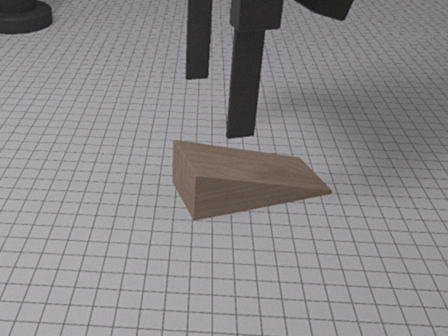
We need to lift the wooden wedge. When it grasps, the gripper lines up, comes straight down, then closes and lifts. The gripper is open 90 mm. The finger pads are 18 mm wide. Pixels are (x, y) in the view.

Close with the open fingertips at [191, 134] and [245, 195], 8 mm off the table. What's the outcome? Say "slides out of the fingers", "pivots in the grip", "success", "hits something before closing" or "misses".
hits something before closing
